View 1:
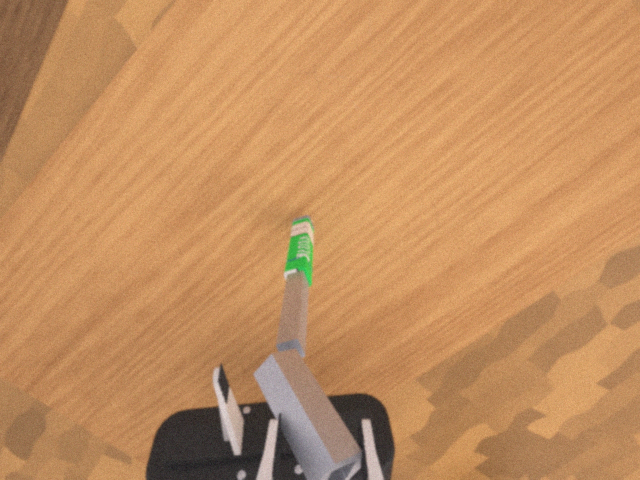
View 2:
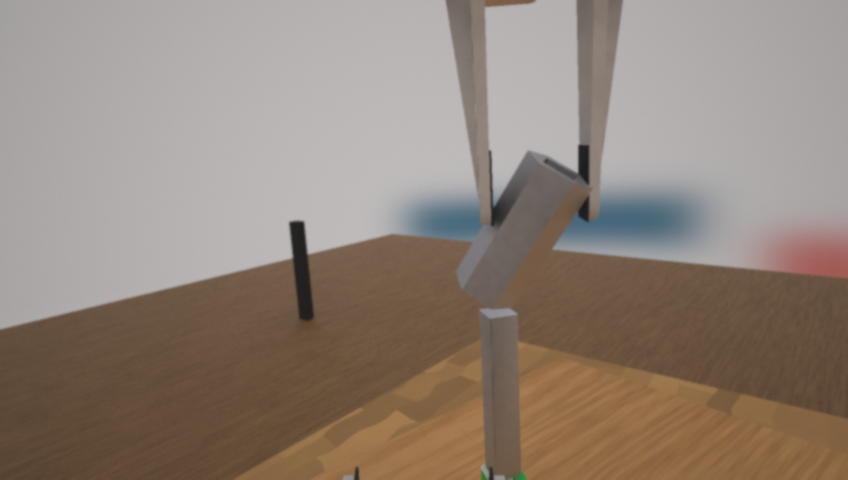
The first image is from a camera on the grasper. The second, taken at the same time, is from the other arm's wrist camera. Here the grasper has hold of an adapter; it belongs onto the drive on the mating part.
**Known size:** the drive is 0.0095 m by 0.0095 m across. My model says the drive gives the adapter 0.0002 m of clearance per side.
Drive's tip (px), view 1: (290, 350)
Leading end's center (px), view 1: (277, 367)
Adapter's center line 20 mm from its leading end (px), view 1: (302, 410)
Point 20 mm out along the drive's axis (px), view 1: (286, 388)
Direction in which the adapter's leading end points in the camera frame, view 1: [-0.50, -0.53, 0.68]
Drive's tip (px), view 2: (498, 311)
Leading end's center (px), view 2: (483, 290)
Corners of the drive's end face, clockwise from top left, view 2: (478, 309), (505, 305), (518, 314), (489, 318)
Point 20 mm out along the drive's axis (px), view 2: (496, 250)
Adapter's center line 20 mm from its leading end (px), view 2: (516, 238)
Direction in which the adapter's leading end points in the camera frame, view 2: [-0.44, 0.81, 0.39]
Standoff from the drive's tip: 7.8 mm
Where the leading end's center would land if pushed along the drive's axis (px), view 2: (484, 314)
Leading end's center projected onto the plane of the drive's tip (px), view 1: (279, 353)
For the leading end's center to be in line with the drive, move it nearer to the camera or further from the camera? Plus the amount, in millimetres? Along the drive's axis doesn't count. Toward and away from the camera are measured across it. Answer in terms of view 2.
Further, 1.8 mm
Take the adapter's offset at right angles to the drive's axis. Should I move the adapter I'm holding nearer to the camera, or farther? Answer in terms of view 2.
I should move it farther.
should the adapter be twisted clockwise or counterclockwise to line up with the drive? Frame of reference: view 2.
counterclockwise
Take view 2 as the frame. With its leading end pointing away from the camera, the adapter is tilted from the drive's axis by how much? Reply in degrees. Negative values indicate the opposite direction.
12
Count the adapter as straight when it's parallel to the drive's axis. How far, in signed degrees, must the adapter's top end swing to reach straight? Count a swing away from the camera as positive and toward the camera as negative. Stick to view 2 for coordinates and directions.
+12°
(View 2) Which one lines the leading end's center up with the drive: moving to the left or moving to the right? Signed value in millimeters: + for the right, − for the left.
4.4
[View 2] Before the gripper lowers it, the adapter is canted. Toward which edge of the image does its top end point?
Right
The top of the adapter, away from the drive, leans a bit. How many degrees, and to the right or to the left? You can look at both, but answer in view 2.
31° to the right
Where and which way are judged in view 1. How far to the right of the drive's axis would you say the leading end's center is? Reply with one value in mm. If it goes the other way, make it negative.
-4.2
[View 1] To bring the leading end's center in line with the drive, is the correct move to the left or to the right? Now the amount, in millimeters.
Right, 4.2 mm
